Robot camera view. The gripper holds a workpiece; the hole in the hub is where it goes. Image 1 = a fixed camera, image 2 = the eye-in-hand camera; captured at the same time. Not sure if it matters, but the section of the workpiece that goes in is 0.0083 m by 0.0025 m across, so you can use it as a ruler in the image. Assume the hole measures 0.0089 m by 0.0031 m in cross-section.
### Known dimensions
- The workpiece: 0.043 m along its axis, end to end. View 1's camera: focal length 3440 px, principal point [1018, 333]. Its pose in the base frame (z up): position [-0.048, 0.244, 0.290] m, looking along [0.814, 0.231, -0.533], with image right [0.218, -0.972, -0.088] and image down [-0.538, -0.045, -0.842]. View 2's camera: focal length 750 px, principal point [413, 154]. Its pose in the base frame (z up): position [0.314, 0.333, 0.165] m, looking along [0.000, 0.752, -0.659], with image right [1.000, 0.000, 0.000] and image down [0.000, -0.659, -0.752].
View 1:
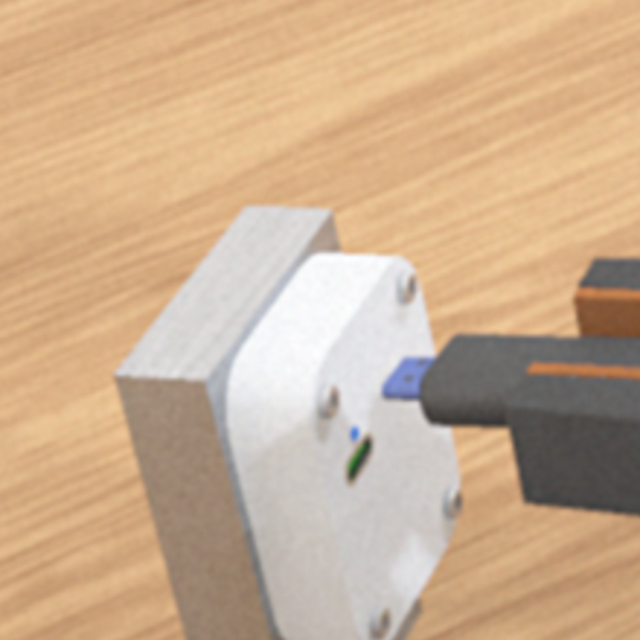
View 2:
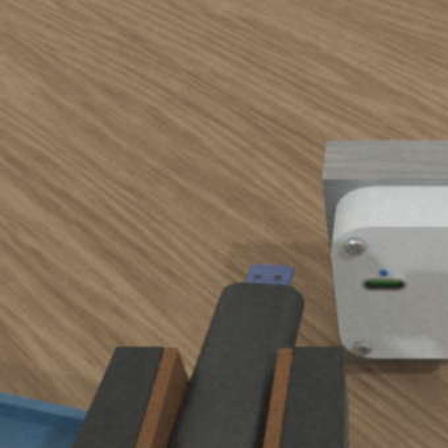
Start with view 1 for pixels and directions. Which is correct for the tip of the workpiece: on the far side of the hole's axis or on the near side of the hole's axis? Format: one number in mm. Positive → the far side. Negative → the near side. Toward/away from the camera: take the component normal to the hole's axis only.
-31.5
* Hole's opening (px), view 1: [359, 459]
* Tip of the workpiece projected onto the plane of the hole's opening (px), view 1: [262, 370]
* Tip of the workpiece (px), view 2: [272, 268]

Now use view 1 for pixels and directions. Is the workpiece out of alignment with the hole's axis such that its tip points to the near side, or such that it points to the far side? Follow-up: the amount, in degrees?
Far side, 5 deg

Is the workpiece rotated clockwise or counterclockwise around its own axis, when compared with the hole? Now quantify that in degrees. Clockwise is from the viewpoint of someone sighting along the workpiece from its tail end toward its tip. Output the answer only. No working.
0 deg
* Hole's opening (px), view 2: [384, 284]
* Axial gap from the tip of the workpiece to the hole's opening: 18.2 mm
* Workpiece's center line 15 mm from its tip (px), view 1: [500, 381]

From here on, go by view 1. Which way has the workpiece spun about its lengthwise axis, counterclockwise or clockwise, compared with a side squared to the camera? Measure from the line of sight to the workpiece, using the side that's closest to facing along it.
Counterclockwise
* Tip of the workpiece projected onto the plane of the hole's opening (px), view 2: [285, 198]
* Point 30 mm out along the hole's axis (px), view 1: [564, 470]
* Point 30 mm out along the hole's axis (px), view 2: [379, 405]
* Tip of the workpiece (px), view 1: [394, 377]

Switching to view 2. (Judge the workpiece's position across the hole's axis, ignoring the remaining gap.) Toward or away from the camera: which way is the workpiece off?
Toward the camera
